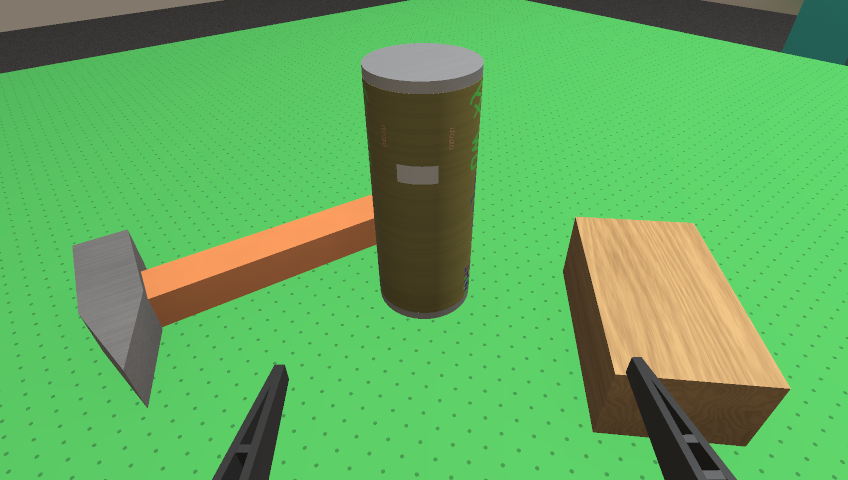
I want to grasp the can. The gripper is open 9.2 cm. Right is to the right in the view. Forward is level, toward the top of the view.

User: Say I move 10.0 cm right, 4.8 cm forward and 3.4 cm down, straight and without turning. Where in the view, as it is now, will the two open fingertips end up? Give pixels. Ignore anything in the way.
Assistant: (586, 322) and (818, 317)

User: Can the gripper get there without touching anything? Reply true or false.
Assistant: true
